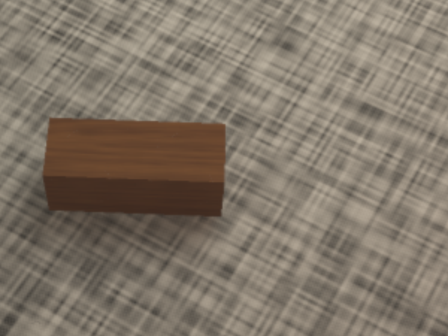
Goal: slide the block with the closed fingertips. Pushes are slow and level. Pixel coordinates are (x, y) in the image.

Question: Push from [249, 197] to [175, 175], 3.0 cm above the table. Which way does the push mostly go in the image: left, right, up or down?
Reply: left

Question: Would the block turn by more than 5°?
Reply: No.
